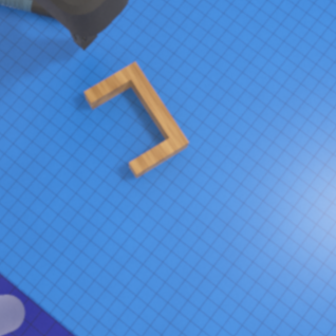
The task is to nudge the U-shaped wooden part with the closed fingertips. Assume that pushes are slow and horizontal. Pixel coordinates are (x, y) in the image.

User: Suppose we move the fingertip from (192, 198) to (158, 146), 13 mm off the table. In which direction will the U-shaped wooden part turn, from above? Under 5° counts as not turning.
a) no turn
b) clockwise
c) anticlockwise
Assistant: a
